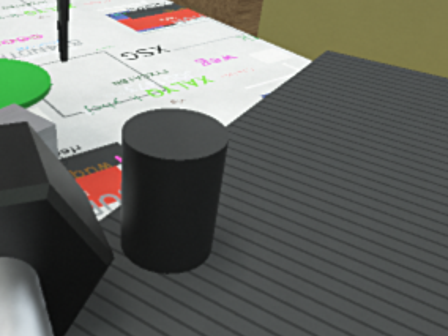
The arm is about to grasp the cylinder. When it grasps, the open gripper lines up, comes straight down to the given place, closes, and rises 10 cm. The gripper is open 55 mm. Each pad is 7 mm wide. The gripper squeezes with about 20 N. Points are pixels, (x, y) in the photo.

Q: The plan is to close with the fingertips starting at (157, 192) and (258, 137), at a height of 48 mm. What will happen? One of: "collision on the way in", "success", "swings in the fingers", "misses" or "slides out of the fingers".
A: slides out of the fingers
